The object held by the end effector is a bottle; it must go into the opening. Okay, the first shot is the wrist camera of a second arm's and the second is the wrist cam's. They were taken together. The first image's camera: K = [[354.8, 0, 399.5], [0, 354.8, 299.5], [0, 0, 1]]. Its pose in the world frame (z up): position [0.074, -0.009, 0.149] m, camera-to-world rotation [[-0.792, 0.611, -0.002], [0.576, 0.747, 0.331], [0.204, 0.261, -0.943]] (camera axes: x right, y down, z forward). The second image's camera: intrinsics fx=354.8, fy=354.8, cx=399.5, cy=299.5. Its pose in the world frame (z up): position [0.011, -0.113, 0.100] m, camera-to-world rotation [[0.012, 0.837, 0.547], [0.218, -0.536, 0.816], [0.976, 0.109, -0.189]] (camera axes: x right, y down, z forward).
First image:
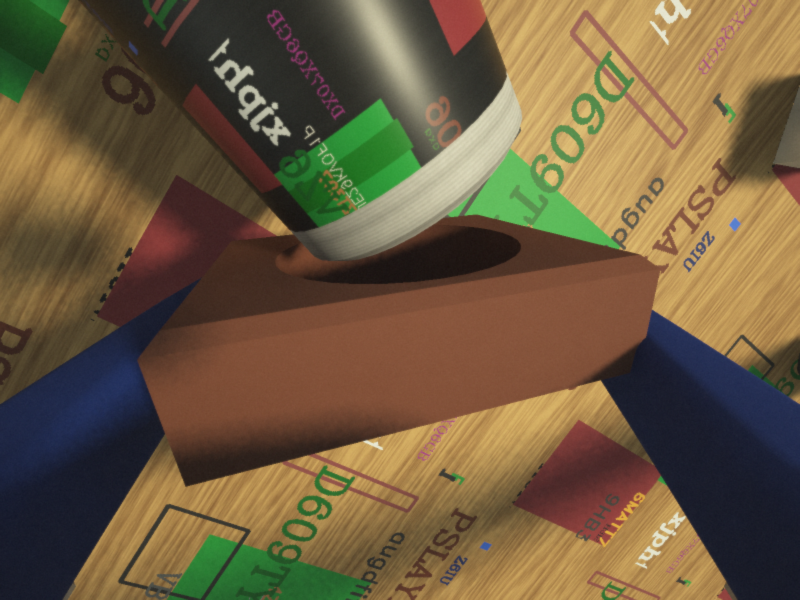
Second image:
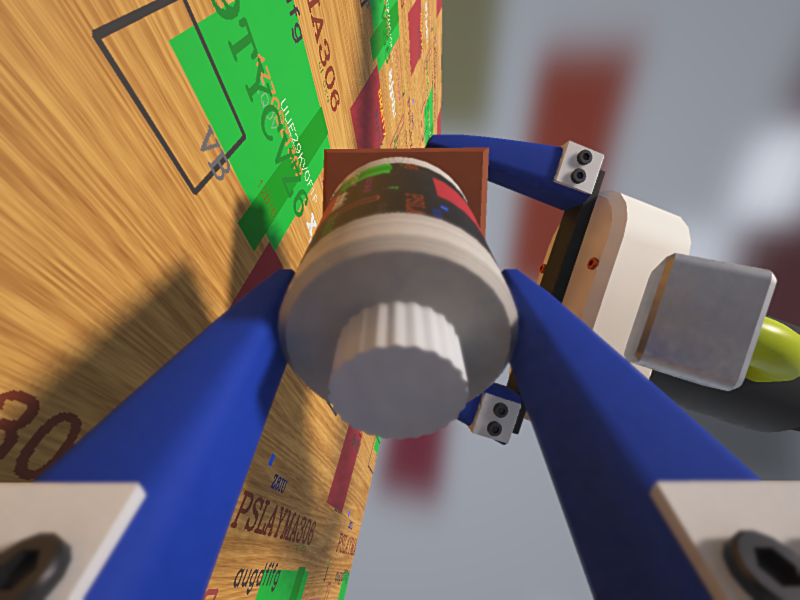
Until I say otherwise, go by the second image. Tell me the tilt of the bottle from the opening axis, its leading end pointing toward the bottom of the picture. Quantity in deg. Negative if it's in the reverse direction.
-33

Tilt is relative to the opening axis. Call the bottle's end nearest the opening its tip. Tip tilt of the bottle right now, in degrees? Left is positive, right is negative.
+5°

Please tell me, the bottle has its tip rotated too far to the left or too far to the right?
Too far to the left.

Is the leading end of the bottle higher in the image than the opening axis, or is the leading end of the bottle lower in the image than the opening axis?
higher

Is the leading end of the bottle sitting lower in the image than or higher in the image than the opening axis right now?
higher
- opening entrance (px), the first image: [397, 245]
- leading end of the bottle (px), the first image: [408, 184]
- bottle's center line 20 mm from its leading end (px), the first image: [350, 92]
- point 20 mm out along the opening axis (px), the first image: [391, 146]
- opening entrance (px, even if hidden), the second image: [401, 244]
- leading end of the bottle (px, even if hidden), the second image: [398, 230]
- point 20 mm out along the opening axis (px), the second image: [395, 237]
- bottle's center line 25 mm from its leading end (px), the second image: [398, 266]
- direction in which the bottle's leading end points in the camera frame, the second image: [0.00, -0.57, 0.82]
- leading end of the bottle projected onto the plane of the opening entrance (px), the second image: [402, 236]
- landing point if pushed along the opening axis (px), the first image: [411, 243]

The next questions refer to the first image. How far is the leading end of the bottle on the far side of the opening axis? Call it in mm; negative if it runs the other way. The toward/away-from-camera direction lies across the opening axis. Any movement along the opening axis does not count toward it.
1.0
